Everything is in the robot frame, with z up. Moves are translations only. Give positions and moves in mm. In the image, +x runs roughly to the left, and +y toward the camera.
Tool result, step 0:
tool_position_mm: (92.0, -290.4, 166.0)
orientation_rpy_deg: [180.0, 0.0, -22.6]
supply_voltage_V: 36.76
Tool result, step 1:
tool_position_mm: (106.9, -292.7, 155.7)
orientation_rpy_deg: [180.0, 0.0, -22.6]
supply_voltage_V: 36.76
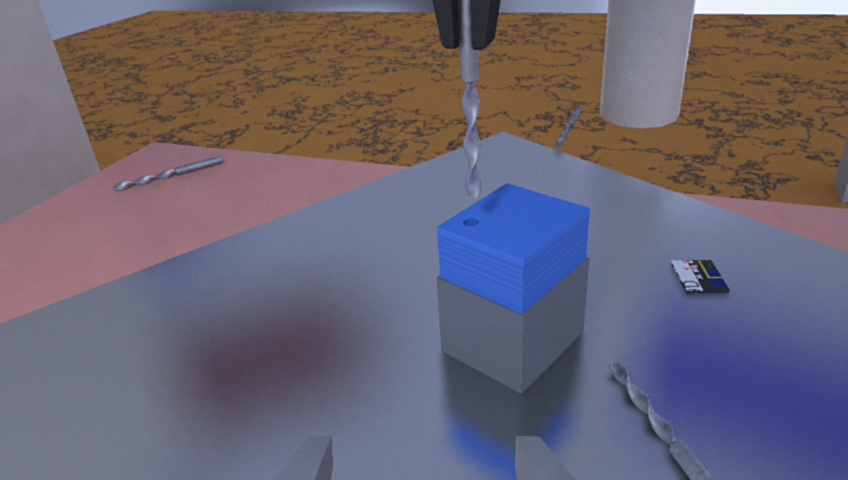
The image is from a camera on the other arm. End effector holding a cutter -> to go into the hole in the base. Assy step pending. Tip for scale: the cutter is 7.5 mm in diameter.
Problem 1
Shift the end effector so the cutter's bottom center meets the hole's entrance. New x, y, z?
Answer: (108.0, -299.5, 138.0)

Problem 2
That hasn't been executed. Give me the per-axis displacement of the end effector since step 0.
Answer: (14.9, -2.3, -10.3)

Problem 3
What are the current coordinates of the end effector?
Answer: (106.9, -292.7, 155.7)
